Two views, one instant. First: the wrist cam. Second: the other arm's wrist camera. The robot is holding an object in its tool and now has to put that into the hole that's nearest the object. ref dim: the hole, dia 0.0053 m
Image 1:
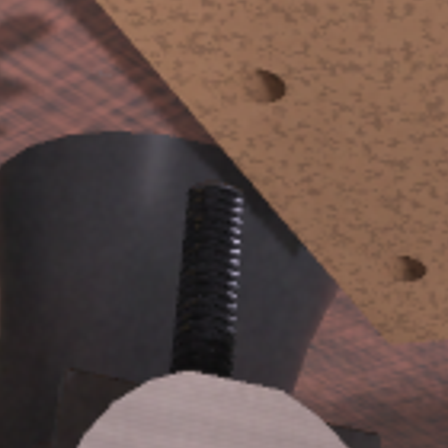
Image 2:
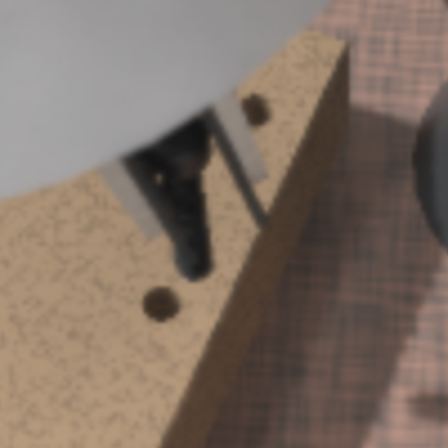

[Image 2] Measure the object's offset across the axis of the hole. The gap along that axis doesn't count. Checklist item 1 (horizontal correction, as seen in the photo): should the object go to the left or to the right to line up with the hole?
Left
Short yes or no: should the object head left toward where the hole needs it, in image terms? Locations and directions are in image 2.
Yes
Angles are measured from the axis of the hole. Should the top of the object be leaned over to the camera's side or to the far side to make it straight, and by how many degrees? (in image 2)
To the camera's side, 4 degrees.
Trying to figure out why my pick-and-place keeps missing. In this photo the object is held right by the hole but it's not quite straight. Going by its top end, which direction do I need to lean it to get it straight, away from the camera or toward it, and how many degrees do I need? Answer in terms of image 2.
Toward the camera, 4°
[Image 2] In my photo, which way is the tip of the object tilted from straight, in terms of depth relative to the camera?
Toward the camera
